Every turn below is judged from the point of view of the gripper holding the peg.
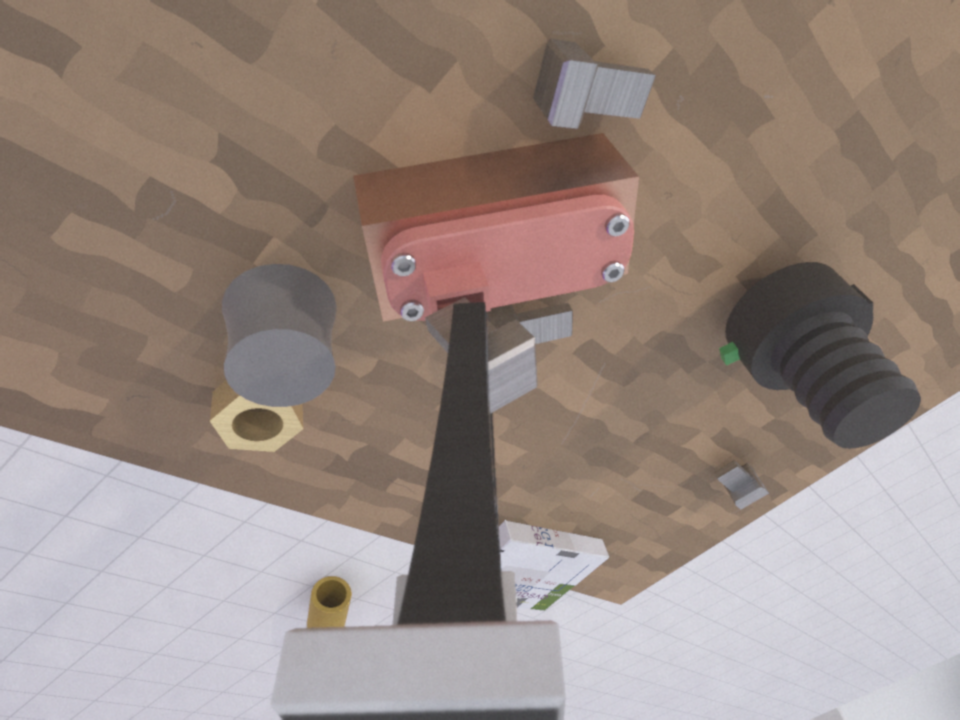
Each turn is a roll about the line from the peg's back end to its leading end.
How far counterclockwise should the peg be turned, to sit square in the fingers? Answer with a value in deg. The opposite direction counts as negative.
-3
